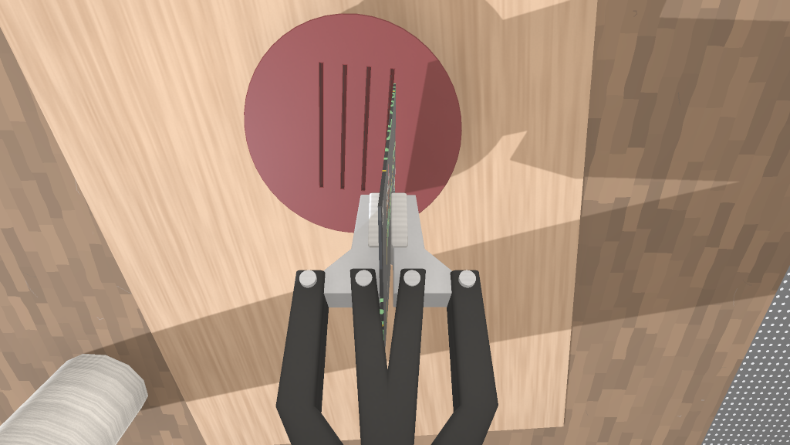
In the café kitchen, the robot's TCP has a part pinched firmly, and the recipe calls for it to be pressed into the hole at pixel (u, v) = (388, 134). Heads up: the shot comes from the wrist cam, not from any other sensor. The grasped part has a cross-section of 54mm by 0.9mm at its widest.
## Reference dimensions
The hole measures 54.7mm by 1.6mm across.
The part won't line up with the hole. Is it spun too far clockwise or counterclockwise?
It's spun 4° too far counterclockwise.
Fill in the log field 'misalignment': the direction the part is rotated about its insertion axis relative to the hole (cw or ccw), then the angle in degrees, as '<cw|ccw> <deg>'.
ccw 4
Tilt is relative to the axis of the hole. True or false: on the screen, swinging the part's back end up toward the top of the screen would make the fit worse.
False
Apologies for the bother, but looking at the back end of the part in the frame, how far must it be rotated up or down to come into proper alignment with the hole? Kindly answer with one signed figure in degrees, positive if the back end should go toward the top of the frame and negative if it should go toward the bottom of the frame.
+10°
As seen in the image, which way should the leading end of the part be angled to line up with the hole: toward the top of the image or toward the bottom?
bottom
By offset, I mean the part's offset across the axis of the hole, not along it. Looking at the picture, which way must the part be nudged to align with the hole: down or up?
Up
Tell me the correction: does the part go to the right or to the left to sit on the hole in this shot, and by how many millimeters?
To the left, 3 millimeters
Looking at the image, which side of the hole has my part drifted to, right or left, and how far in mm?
Right, 3 mm
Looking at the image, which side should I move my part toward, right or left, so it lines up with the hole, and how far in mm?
Left, 3 mm
